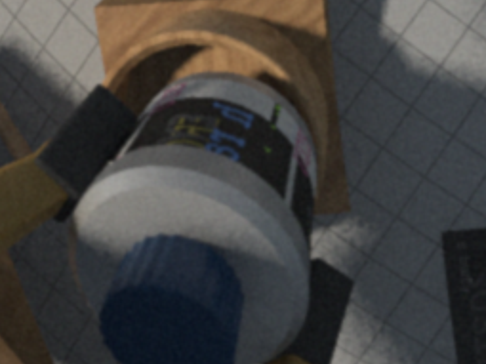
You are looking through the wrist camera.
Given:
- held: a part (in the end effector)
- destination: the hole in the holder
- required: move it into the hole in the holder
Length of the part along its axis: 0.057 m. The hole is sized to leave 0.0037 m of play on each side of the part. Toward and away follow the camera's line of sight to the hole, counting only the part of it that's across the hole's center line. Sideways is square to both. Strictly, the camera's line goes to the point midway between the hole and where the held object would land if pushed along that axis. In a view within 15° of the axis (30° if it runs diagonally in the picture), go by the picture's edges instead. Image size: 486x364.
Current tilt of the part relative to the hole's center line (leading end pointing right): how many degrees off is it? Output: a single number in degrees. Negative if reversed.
0
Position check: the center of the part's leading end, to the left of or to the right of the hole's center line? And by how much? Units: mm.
5 mm right
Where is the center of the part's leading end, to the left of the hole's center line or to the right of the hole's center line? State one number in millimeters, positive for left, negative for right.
-5
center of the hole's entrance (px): (204, 152)
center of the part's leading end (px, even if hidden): (227, 155)
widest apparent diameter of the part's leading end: 163 px
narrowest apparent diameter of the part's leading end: 140 px
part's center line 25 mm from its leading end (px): (204, 218)
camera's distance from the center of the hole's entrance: 14.3 cm
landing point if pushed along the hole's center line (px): (229, 152)
